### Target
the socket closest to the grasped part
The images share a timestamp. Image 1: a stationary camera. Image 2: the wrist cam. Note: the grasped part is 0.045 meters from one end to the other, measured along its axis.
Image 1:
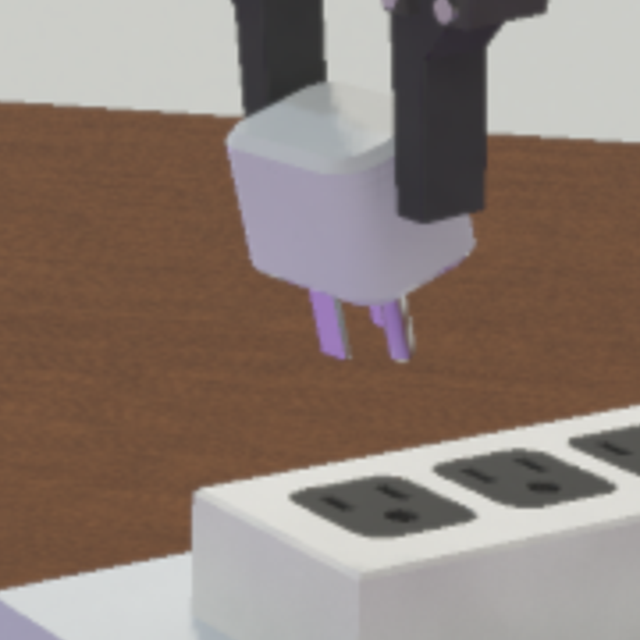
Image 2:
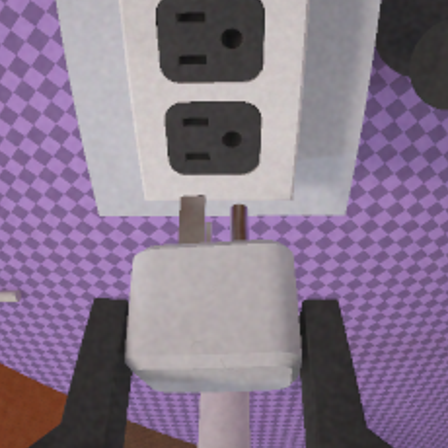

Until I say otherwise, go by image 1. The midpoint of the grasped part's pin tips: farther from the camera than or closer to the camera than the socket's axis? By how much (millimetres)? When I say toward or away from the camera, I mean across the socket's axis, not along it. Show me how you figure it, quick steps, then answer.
Image 1: tip at (381, 348), socket at (382, 505)
Image 2: tip at (216, 209), socket at (213, 140)
Let g be the gap along the axis, d the offset away from image 1's camera, and s the offset to the right in image 1
s ≈ -0.8 mm
In image 1 it looks 27.8 mm out along the axis: 0.95 g + 0.32 d = 27.8
In image 2 it looks 1.9 mm across the axis (right is positive): -0.84 d + 0.54 s = 1.9
Solving: g = 30.2 mm, d = -2.8 mm
So: 2.8 mm closer

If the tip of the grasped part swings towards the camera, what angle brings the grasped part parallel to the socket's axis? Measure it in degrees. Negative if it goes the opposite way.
10

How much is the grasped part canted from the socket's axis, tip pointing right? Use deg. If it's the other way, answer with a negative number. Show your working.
Tip at (381, 348)
30 mm back along its center line: (350, 197)
If it were straight, that would be at (386, 185)
The difference has a component of 34.7 px left
At about 5.62 px/mm, that's 34.7 / 5.62 = 6.2 mm
Its back end leans asin(6.2 / 30) = 12° that way, so its tip points right
So: 12

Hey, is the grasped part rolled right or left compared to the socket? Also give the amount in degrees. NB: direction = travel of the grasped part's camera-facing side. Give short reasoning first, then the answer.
Across its tip, its midline runs from (353, 364) to (410, 331)
Matched to the socket, that would run from (351, 363) to (412, 332)
So it's rolled about 5° right
So: 5° right
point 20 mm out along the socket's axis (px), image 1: (385, 399)
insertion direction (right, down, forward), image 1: [-0.01, 0.99, 0.10]
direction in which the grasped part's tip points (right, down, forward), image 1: [0.21, 0.95, 0.25]
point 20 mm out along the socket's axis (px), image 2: (211, 178)
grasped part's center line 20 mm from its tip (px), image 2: (216, 278)
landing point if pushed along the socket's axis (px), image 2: (219, 146)
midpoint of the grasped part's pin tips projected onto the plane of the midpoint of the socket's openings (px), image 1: (377, 510)
